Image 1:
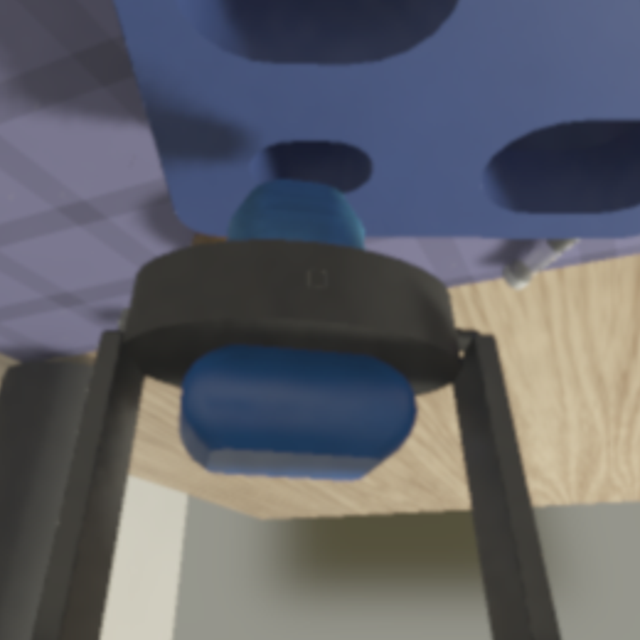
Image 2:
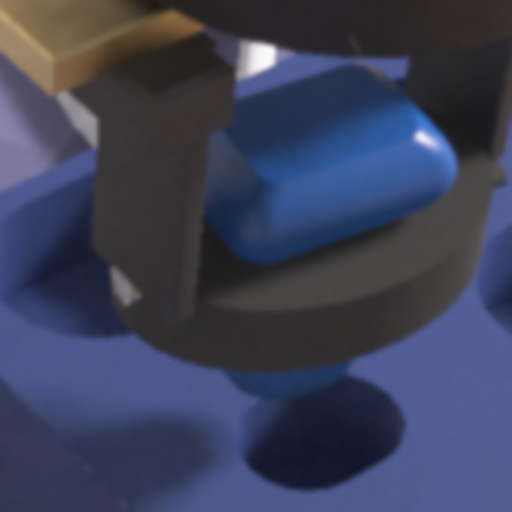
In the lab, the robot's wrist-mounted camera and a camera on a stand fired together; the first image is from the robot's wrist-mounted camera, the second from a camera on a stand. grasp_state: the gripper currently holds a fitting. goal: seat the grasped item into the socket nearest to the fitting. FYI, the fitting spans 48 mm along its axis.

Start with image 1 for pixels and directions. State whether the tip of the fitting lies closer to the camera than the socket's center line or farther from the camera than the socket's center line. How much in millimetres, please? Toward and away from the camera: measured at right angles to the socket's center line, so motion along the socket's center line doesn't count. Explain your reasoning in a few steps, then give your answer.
Image 1: leading end at (296, 202), socket at (311, 170)
Image 2: leading end at (286, 359), socket at (320, 431)
Let g be the gap along the axis, d the offset away from image 1's camera, and s the offset to the right in image 1
s ≈ -3.2 mm
In image 1 it looks 6.6 mm out along the axis: 0.81 g + 0.59 d + 0.01 s = 6.6
In image 2 it looks 10.1 mm out along the axis: 0.69 g - 0.5 d + 0.53 s = 10.1
Solving: g = 12.7 mm, d = -6.1 mm
Answer: 6.1 mm closer
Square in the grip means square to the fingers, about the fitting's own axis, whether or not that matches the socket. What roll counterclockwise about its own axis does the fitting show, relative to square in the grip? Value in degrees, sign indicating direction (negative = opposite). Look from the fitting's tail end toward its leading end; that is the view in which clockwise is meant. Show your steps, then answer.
Across its leading end, its midline runs from (248, 196) to (344, 207)
Square in the fingers, that would run from (248, 201) to (345, 202)
So it's rolled about 10° clockwise
Answer: -10
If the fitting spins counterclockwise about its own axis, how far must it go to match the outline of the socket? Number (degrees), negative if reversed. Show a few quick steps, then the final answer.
Across its leading end, its midline runs from (248, 196) to (344, 207)
Matched to the socket, that would run from (248, 201) to (345, 202)
So it's rolled about 10° clockwise
Answer: +10
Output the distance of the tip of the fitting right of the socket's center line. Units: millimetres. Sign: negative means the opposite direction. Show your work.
Leading end at (296, 202), socket at (311, 170)
Gap along the axis ≈ 12.8 mm
Pushed straight in, it lands at (297, 153)
Its miss has a component of 14.0 px left
Scale that way ≈ 4.44 px/mm
Offset = 14.0 / 4.44 = 3.2 mm
Answer: -3.2
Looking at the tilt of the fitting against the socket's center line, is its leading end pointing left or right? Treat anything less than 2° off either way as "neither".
neither
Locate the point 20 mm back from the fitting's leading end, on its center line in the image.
(294, 293)
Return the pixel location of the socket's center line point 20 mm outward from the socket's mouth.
(312, 248)
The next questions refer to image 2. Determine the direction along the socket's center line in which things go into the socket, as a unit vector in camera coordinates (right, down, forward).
[-0.03, 0.65, 0.76]
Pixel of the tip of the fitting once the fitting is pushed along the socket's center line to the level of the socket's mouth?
(279, 416)
